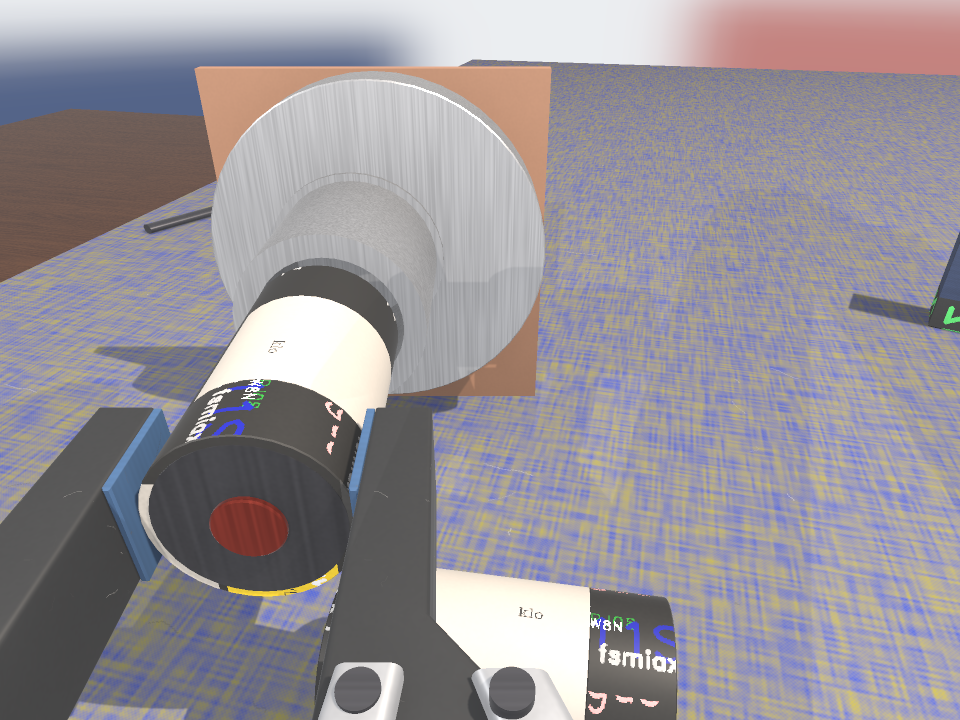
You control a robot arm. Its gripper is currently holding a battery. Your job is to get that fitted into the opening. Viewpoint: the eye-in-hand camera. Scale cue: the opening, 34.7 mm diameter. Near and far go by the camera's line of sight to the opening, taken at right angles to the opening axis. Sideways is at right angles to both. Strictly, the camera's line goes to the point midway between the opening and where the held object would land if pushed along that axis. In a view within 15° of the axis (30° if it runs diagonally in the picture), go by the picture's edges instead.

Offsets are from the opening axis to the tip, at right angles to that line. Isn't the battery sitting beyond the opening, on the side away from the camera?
No
